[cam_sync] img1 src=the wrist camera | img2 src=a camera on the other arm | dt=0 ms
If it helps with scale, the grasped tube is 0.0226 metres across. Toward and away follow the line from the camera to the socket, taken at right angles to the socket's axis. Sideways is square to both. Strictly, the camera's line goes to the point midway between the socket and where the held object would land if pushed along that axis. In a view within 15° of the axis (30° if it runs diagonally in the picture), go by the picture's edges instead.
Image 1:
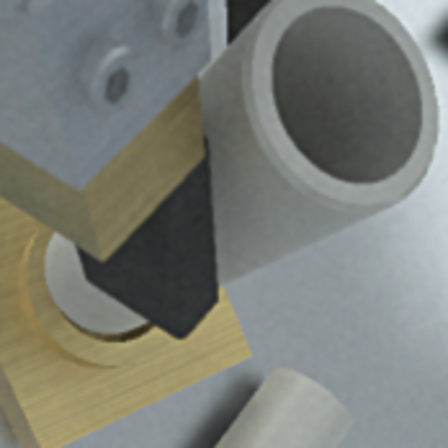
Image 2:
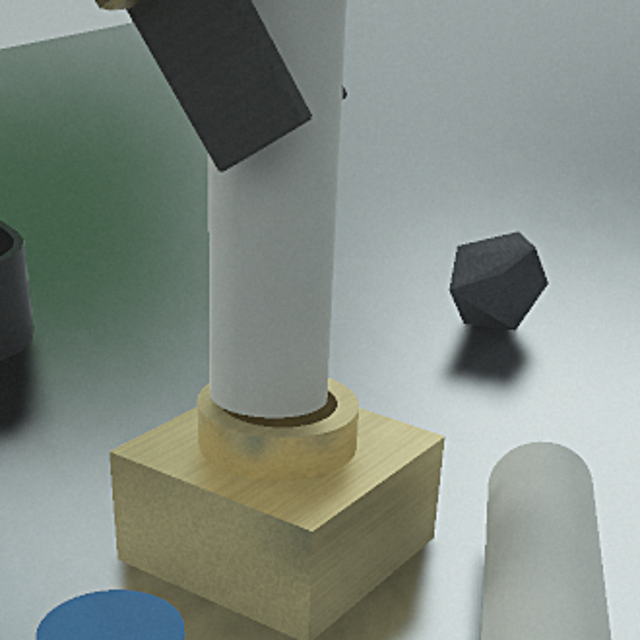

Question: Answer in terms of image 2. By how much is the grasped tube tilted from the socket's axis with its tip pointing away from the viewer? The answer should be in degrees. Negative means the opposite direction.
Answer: -3.7
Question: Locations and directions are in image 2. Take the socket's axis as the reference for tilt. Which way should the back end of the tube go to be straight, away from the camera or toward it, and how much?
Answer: Toward the camera, 3.7 degrees.
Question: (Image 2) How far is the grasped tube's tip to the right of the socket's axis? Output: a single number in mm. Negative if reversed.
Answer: -2
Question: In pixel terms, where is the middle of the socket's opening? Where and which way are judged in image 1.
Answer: [112, 281]
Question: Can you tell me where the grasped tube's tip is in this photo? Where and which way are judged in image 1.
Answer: [106, 272]
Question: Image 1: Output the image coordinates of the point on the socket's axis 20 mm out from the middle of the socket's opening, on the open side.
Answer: [144, 262]
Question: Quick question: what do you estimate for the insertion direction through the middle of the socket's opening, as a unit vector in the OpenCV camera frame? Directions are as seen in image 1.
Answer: [-0.41, 0.00, 0.91]
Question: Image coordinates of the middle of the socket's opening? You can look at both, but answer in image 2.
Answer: [278, 401]
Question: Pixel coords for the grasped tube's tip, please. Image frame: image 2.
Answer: [268, 395]
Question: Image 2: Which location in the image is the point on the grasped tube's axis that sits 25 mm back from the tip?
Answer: [271, 266]
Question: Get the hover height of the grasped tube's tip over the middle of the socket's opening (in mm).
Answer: 1
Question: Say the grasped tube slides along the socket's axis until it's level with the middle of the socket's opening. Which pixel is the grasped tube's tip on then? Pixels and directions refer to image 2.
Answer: [268, 399]
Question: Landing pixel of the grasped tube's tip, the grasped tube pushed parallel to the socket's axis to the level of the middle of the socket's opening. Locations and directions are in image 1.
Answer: [105, 272]
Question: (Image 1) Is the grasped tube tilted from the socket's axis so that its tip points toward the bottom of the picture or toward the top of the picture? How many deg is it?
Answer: 1.2° down
